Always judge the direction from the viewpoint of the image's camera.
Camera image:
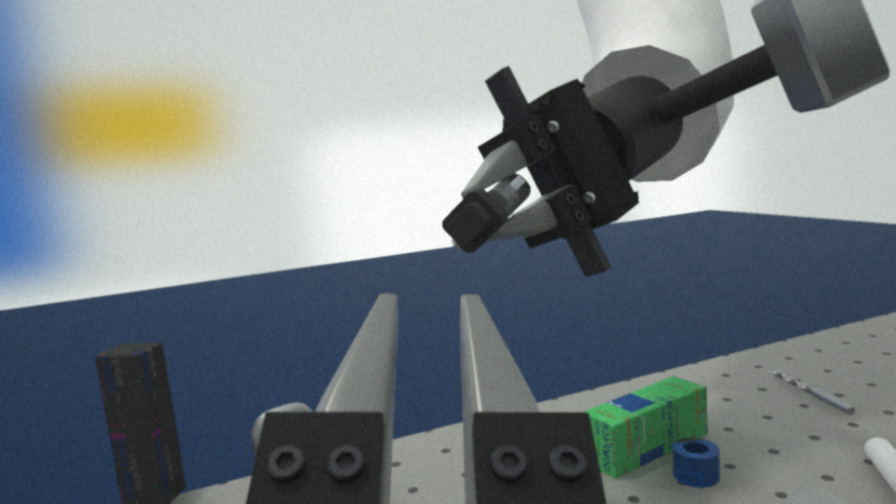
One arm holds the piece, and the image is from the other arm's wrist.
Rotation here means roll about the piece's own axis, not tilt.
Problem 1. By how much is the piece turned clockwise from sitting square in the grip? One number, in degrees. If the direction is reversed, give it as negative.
-18
